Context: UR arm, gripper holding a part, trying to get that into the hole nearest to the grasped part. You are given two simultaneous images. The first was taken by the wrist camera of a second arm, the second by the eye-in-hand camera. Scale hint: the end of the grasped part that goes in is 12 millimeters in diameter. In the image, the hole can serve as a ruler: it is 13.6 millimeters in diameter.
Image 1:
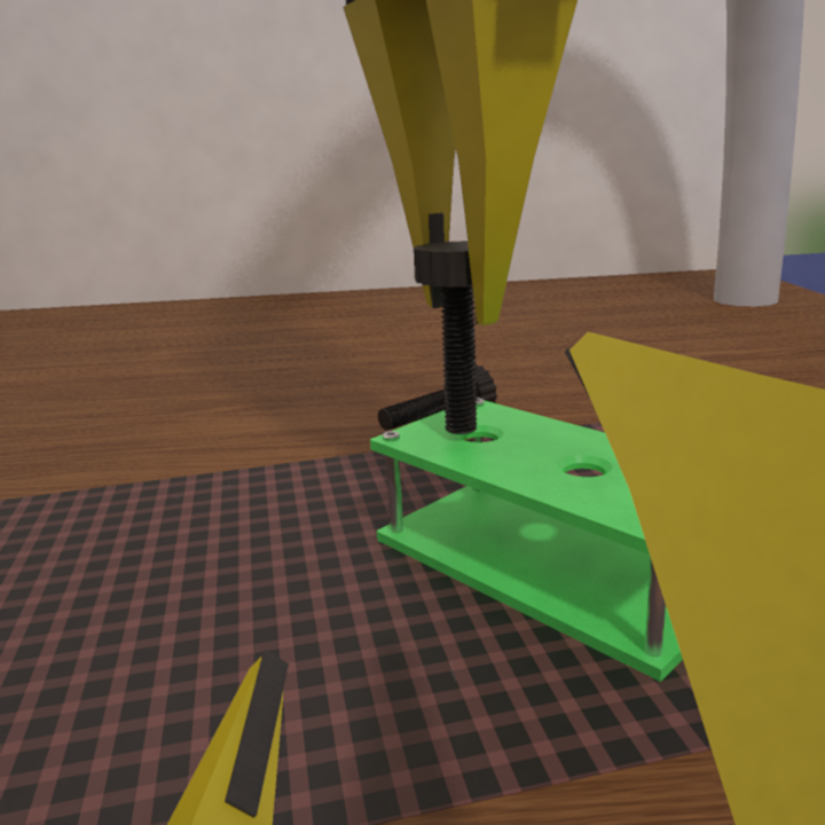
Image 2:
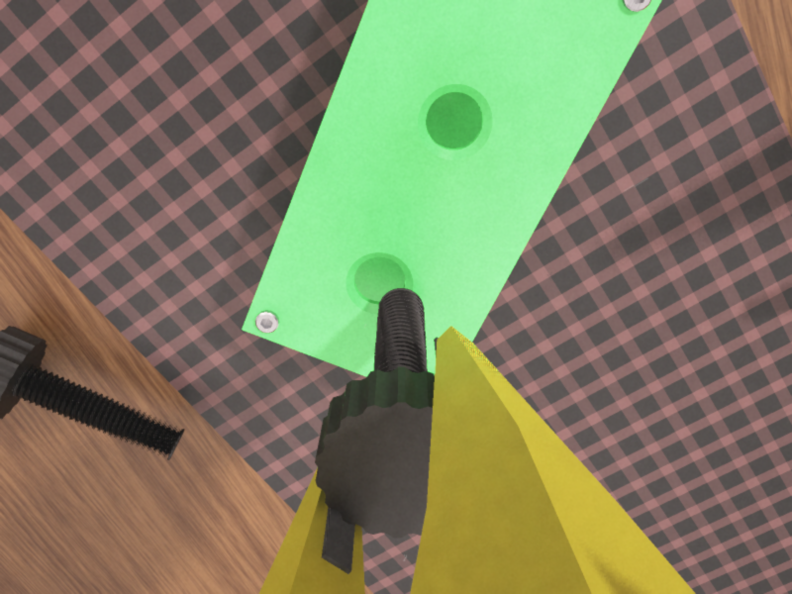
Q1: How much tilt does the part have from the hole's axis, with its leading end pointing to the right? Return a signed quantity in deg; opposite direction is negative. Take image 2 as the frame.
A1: +1
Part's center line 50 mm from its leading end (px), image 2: [399, 421]
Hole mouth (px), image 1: [479, 433]
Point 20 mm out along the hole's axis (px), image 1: [478, 381]
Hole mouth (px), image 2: [379, 284]
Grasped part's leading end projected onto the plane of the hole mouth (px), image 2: [401, 302]
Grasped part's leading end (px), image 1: [461, 429]
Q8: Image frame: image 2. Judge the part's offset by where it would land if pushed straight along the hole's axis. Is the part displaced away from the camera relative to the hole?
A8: Yes
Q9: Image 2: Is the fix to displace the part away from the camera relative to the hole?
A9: No
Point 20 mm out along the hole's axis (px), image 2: [377, 318]
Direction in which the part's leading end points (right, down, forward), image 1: [0.05, 0.94, 0.33]
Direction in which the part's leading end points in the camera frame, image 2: [0.01, -0.42, 0.91]
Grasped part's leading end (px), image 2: [401, 307]
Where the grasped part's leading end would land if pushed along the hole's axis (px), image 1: [461, 437]
